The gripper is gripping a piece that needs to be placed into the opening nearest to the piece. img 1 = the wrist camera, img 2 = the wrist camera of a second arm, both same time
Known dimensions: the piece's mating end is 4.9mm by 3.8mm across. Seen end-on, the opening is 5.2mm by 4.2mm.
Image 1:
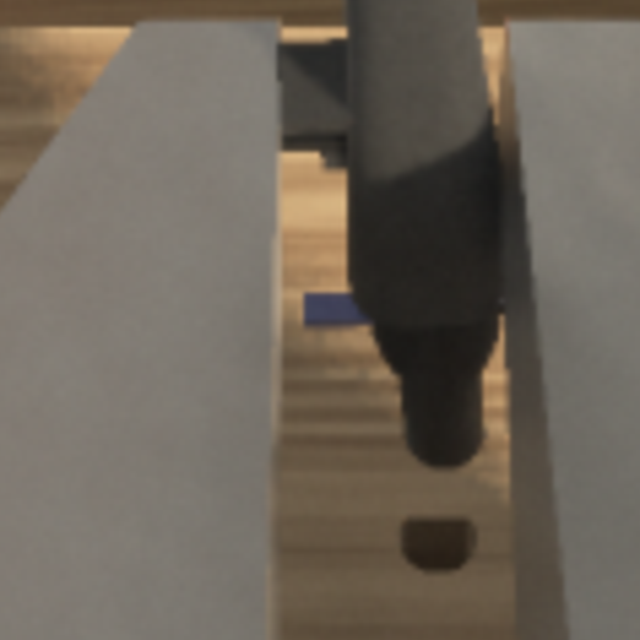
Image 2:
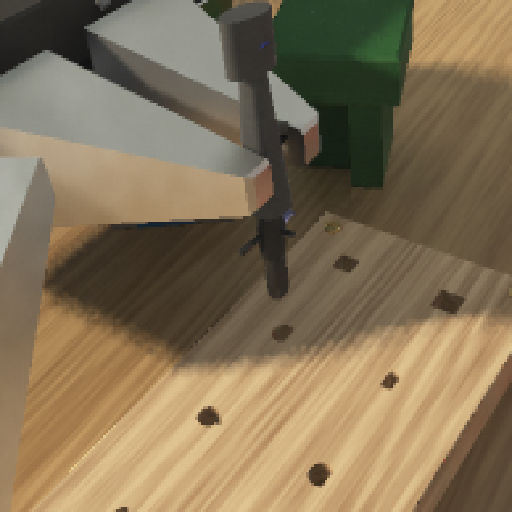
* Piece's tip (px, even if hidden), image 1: (445, 443)
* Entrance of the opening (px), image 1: (437, 537)
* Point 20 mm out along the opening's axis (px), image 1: (451, 372)
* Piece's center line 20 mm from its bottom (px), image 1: (431, 275)
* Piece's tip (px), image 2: (279, 294)
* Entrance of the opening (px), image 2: (283, 333)
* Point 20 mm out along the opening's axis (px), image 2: (275, 265)
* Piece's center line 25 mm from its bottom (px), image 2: (267, 194)
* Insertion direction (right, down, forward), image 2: [0.07, 0.78, 0.63]
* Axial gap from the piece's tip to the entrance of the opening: 11.8 mm
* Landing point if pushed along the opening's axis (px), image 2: (283, 333)
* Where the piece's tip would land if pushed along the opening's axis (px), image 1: (437, 536)
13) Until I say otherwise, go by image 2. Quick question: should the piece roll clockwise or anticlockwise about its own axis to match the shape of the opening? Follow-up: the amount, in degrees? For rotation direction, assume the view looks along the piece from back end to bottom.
0°
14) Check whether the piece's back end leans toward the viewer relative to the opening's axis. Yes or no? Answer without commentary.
No
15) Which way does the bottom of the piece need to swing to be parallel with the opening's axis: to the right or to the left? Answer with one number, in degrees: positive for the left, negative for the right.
0
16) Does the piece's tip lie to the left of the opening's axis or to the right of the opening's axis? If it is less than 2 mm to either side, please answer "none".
none
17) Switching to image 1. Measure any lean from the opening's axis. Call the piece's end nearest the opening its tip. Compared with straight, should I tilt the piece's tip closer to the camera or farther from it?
Closer to the camera.
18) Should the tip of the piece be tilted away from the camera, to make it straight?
No
